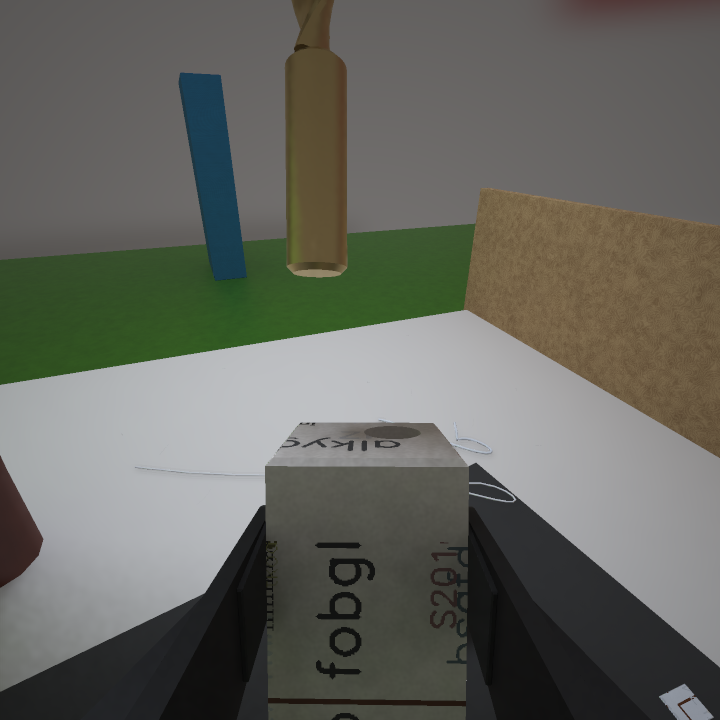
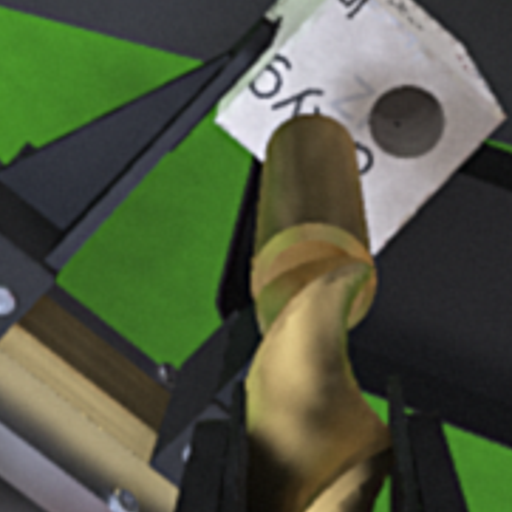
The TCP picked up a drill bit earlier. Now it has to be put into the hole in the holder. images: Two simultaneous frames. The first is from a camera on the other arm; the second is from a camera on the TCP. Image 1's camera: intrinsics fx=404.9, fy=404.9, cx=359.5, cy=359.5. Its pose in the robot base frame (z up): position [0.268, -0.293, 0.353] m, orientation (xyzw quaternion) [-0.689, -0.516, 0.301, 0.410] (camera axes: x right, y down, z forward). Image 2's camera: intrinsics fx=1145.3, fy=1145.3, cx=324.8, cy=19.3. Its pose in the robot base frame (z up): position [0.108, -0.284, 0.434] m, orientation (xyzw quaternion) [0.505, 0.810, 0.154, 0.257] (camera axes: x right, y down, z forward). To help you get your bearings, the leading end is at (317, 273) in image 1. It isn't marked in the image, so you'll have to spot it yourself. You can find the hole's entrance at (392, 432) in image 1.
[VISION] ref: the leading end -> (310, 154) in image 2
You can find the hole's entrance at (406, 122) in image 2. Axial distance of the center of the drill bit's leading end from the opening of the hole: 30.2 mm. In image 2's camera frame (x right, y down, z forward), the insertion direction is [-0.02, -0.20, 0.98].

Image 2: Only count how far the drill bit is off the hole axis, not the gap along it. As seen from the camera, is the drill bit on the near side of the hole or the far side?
near
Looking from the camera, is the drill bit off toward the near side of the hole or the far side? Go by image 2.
Near side
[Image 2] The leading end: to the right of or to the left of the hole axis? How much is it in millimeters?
Left, 13 mm
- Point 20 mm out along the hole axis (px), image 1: (392, 330)
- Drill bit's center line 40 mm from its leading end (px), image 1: (315, 43)
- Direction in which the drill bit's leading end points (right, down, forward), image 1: [0.00, 1.00, 0.05]
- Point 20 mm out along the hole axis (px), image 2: (420, 167)
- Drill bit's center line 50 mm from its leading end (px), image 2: (315, 364)
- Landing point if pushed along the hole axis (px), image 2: (308, 87)
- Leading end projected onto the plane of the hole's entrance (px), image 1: (318, 438)
